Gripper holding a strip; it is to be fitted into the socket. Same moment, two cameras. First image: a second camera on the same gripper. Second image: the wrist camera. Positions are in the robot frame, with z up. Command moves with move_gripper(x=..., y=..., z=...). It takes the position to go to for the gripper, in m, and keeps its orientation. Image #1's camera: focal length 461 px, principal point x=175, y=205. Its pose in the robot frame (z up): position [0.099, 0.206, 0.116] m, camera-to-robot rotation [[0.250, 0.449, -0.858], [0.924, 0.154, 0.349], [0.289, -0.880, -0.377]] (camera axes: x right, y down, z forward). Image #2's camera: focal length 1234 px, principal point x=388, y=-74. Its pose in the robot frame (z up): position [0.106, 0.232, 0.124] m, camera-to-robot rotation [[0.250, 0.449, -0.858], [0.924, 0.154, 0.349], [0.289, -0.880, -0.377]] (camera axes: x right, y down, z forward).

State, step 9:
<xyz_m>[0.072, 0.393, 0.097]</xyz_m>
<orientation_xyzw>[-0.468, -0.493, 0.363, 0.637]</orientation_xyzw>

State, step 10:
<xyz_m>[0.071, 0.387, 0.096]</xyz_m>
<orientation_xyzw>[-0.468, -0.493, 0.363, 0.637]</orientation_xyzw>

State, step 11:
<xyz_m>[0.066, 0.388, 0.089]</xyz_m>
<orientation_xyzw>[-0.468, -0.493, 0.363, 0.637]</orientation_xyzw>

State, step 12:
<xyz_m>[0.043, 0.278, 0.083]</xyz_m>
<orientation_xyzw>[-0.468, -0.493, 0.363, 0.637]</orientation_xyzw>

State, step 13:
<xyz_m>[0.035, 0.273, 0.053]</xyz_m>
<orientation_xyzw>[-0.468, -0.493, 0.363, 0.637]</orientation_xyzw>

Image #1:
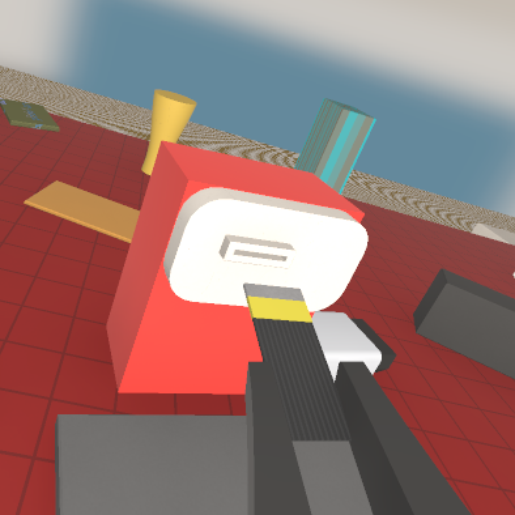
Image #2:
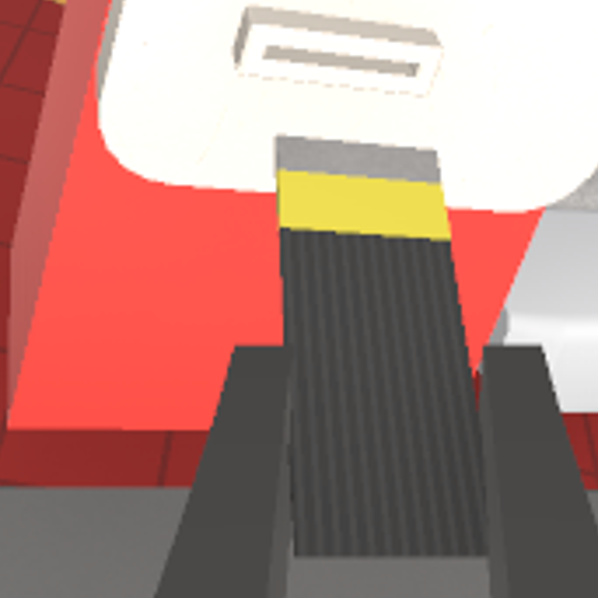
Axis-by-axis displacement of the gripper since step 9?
[-0.037, -0.120, -0.044]
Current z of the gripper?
0.053
